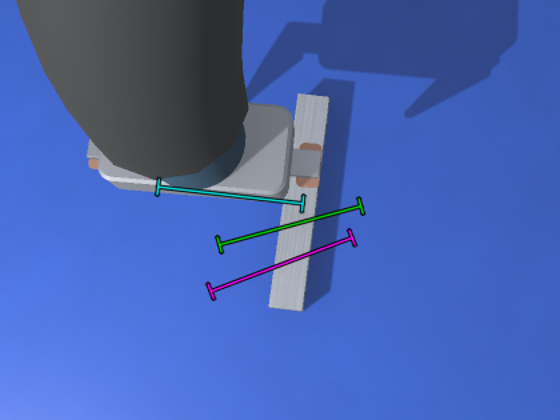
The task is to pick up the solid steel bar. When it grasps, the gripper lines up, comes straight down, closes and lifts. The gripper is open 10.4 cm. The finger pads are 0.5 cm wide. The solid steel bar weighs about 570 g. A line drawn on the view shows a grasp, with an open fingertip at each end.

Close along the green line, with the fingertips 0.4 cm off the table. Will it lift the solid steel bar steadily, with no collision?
No
